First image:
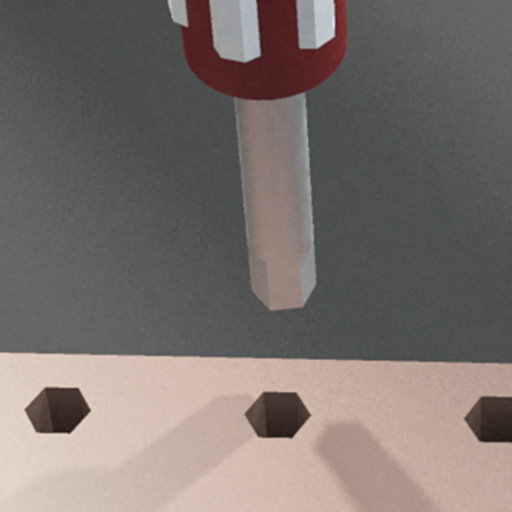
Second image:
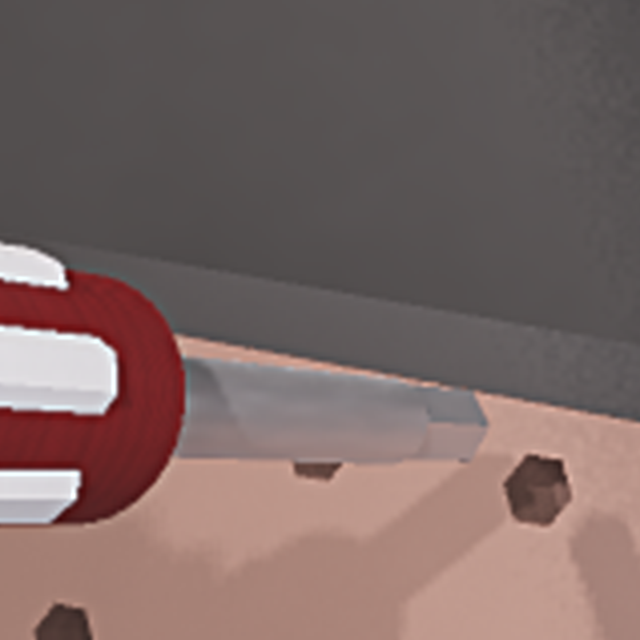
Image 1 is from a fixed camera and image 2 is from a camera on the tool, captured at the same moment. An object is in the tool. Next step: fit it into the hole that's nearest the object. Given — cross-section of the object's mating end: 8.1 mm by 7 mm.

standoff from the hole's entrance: 1.8 cm
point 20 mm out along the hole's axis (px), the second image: (420, 481)
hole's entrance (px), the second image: (537, 490)
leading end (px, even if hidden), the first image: (284, 289)
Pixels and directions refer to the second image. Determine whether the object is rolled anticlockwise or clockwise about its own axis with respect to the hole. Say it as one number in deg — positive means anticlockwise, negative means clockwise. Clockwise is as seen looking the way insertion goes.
10
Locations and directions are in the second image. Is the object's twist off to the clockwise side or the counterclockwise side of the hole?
counterclockwise
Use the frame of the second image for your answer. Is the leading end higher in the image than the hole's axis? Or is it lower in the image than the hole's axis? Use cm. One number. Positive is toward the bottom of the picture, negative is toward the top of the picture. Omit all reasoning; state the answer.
-0.6
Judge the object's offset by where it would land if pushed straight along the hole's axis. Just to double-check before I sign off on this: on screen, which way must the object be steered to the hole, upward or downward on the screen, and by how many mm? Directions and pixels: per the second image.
Downward, 6 mm
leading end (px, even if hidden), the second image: (457, 426)
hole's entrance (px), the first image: (277, 414)
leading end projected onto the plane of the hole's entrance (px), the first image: (290, 379)
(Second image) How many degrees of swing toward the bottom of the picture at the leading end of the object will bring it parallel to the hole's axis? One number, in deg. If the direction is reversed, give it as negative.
2
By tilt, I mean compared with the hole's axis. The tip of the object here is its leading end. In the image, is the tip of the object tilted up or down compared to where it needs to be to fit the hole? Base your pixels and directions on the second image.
up
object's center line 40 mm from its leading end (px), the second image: (125, 402)
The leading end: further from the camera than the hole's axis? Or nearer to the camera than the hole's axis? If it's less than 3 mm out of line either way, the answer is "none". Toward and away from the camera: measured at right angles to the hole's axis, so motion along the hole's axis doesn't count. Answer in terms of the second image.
none
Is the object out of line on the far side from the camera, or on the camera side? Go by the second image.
On the camera side, 2 mm.
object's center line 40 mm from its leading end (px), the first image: (267, 66)
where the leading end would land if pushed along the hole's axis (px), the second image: (558, 439)
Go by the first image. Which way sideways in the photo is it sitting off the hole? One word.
right
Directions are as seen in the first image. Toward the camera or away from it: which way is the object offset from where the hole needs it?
Away
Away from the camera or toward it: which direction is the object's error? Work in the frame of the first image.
Away from the camera.
